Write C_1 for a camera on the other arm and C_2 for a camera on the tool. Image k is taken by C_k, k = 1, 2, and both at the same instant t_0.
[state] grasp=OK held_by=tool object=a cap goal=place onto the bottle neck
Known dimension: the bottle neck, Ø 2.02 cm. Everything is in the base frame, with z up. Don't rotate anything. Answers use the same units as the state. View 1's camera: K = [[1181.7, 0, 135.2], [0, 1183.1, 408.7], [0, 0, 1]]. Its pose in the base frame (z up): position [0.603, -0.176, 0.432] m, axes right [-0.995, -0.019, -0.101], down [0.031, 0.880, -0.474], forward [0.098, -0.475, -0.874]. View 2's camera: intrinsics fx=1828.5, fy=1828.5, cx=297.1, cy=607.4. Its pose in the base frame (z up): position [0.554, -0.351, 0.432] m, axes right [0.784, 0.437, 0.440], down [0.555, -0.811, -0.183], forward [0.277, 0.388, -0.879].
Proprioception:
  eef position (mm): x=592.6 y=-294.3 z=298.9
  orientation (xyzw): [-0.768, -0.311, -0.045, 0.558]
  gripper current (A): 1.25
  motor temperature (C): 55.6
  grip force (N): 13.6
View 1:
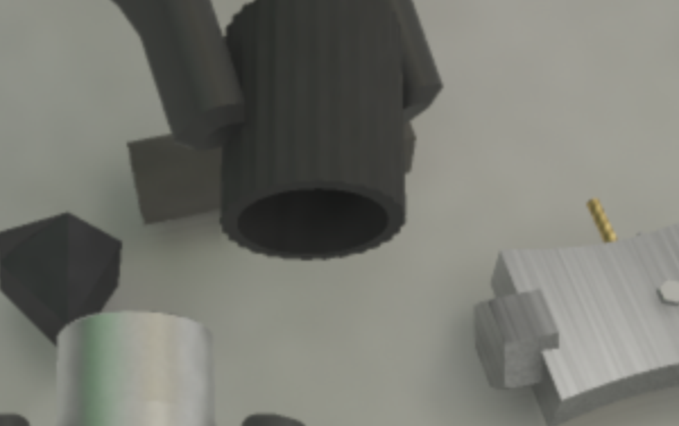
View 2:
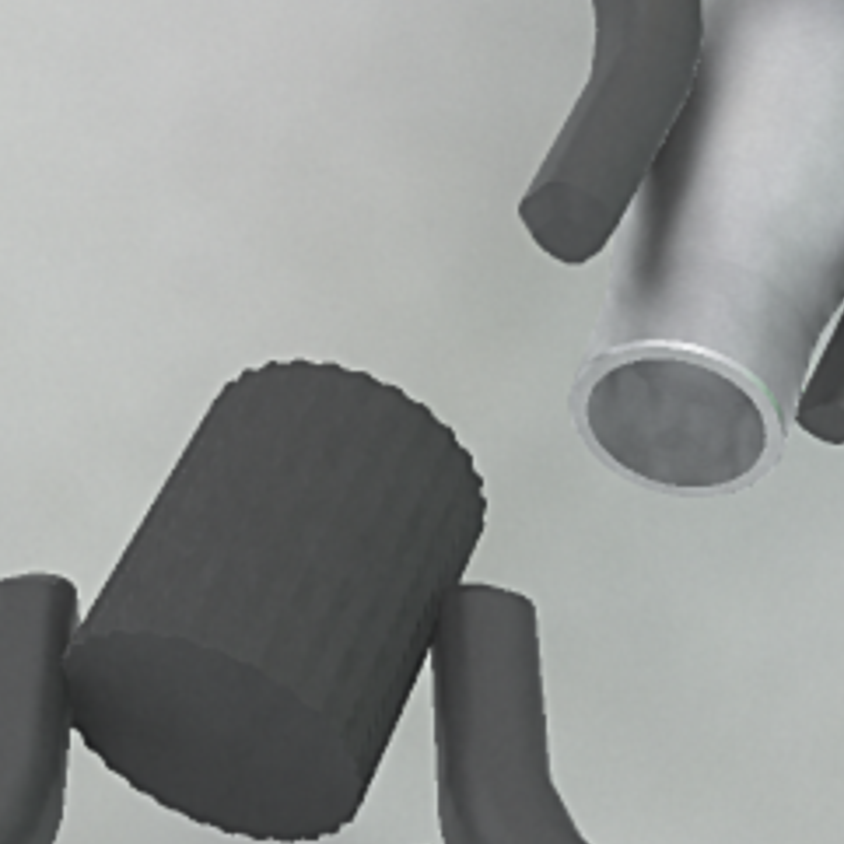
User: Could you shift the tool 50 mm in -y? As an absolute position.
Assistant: x=592.6 y=-344.3 z=298.9
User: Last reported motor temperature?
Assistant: 55.6 C
